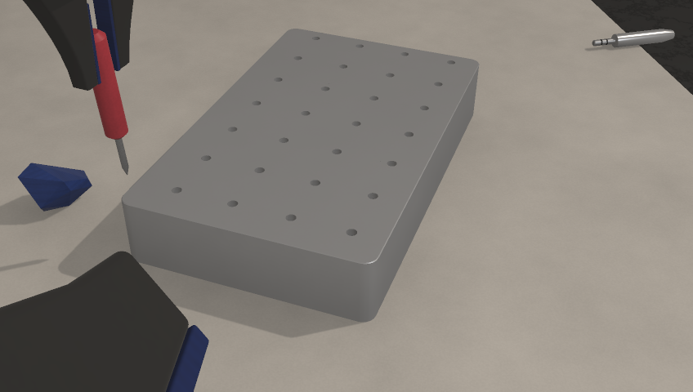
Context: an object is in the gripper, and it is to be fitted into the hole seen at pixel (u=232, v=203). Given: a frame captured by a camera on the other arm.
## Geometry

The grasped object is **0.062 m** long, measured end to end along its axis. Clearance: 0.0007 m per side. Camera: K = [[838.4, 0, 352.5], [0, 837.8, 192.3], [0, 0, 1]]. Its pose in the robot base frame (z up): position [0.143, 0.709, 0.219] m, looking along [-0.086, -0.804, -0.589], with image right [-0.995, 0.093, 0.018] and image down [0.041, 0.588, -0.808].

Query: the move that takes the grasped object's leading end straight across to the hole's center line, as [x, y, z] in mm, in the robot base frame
[-39.6, 12.4, 0.0]
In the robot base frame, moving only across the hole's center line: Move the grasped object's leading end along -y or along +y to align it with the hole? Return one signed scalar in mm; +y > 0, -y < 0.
12
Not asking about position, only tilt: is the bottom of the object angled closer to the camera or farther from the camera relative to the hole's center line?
Farther
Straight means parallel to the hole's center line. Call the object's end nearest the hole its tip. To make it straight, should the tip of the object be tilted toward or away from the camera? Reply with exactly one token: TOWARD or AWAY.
TOWARD
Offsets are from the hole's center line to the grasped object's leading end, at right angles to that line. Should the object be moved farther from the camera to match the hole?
No
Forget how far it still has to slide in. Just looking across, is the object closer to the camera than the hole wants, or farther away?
farther away
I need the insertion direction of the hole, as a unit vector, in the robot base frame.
[0.00, 0.00, -1.00]
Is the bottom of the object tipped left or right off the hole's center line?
Right
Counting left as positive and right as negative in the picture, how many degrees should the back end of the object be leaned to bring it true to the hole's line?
-3°
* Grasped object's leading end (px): [127, 174]
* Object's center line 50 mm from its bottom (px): [99, 62]
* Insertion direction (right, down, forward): [-0.02, 0.81, 0.59]
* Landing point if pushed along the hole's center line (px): [129, 188]
